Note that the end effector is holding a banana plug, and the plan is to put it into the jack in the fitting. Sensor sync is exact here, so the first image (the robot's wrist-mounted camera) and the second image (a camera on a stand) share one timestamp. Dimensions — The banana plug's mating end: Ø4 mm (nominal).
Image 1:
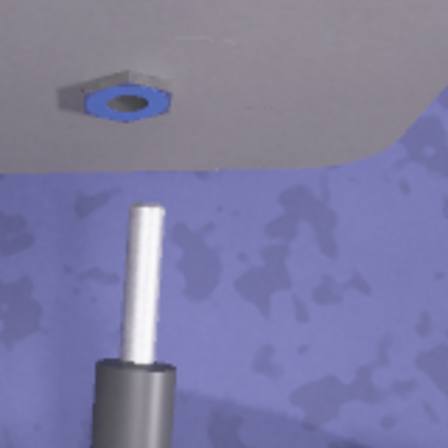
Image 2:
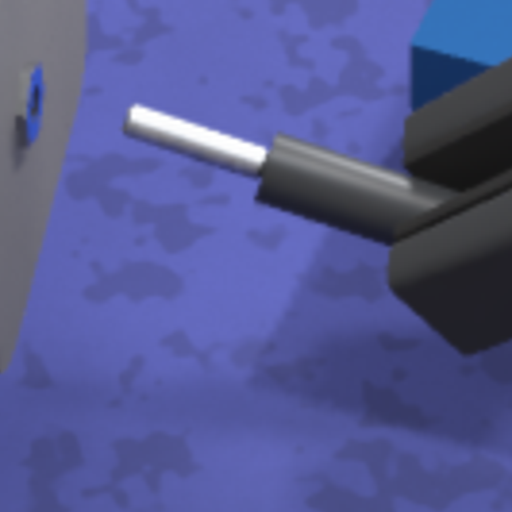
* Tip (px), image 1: (147, 203)
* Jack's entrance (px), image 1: (127, 103)
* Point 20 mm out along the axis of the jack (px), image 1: (131, 280)
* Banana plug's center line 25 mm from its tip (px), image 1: (132, 428)
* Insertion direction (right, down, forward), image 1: [0.00, -0.96, 0.28]
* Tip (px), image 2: (125, 119)
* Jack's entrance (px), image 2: (35, 104)
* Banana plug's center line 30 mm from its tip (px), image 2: (358, 197)
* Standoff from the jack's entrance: 10.4 mm
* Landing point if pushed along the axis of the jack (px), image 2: (40, 111)
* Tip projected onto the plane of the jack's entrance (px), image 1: (144, 116)
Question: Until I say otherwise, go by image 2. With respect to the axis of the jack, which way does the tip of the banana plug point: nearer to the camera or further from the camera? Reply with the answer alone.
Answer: Nearer
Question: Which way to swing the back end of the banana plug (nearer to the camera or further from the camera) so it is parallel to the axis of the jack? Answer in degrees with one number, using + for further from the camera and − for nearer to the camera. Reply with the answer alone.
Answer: -8
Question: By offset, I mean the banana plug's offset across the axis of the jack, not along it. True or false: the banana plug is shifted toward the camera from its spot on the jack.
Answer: False
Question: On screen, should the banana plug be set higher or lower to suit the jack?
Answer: higher
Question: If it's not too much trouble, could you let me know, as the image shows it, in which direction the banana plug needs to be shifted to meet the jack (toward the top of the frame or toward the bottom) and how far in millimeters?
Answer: Toward the top of the frame, 0.9 mm
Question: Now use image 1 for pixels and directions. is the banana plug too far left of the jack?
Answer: no
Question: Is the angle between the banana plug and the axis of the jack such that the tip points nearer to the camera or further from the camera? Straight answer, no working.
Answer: Nearer
